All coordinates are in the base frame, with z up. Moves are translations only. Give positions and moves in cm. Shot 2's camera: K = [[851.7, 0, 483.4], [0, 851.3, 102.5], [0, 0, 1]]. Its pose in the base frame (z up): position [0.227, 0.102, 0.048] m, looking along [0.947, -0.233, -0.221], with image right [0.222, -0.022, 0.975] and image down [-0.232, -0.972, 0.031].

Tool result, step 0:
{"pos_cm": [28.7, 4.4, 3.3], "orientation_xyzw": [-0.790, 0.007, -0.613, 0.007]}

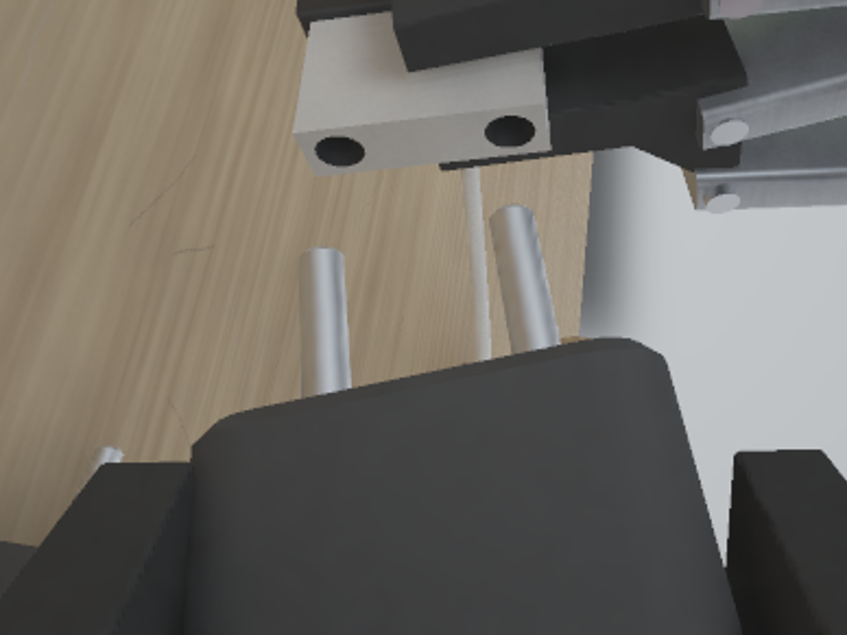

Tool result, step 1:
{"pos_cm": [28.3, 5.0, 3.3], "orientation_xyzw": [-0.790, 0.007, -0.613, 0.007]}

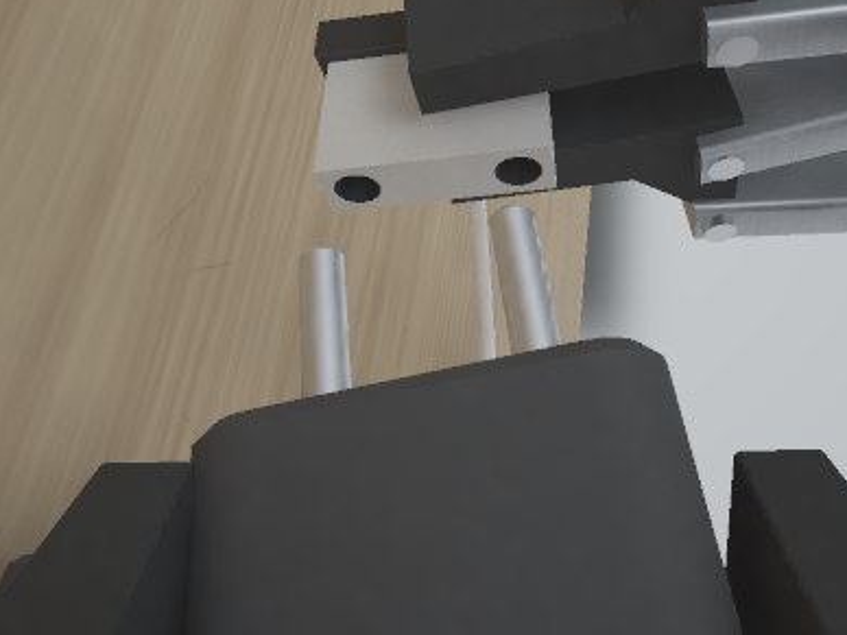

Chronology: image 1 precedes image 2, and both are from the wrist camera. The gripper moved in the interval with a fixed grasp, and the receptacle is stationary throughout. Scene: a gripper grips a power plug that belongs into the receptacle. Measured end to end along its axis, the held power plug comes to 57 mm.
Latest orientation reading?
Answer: [-0.790, 0.007, -0.613, 0.007]

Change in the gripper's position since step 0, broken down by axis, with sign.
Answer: [-0.4, 0.6, 0.0]

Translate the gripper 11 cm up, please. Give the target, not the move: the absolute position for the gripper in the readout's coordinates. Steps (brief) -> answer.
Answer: Now at [28.3, 5.0, 3.3]
Move by [0.0, 0.0, 11.0]
x: 28.3 + 0.0 = 28.3
y: 5.0 + 0.0 = 5.0
z: 3.3 + 11.0 = 14.3
Answer: [28.3, 5.0, 14.3]
